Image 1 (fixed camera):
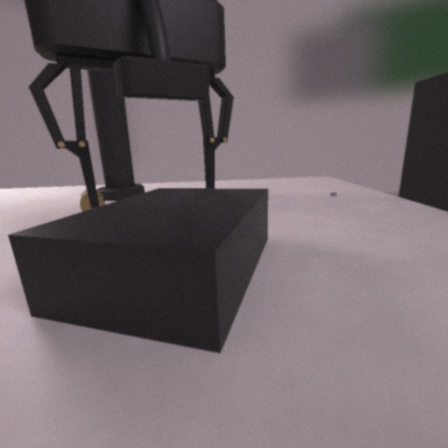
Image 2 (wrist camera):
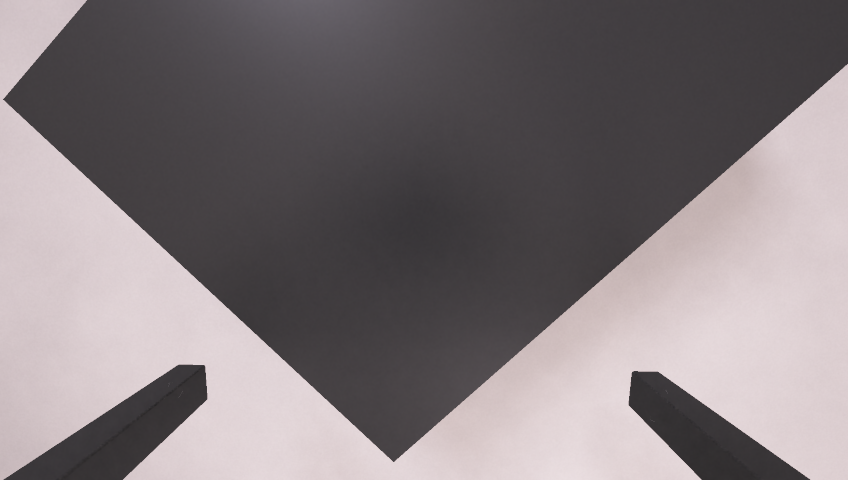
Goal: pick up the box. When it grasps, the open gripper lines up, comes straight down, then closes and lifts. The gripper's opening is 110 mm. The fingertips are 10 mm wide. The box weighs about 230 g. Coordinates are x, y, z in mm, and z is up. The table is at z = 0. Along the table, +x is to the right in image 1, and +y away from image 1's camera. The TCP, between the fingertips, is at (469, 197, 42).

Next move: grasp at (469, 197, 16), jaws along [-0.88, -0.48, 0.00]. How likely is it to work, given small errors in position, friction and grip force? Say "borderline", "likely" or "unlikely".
unlikely
